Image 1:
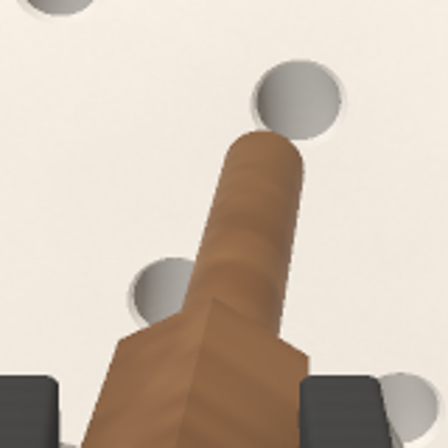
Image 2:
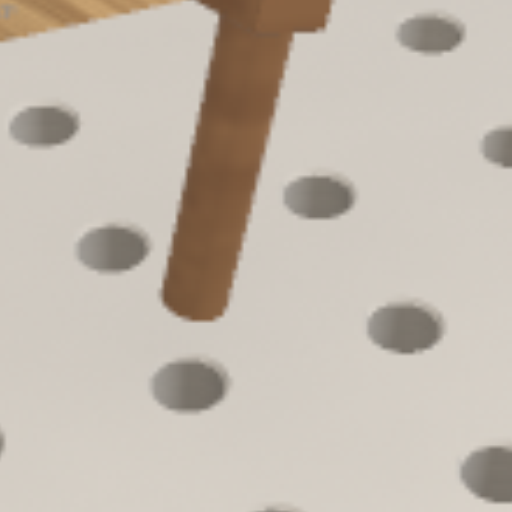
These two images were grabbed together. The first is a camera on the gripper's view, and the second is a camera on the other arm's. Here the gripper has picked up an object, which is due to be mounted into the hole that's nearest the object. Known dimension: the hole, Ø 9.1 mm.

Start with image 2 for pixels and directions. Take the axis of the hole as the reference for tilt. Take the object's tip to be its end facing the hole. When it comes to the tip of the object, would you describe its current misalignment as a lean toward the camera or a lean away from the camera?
Toward
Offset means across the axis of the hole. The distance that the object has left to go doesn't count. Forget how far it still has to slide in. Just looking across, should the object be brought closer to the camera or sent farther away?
closer
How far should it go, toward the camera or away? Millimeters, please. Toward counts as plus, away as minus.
+5.0 mm
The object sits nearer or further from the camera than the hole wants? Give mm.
Further, 5.0 mm.
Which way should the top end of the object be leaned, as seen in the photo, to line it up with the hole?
Left
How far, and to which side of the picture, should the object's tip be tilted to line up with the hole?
9° to the right
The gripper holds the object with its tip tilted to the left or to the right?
The tip is tilted to the left.
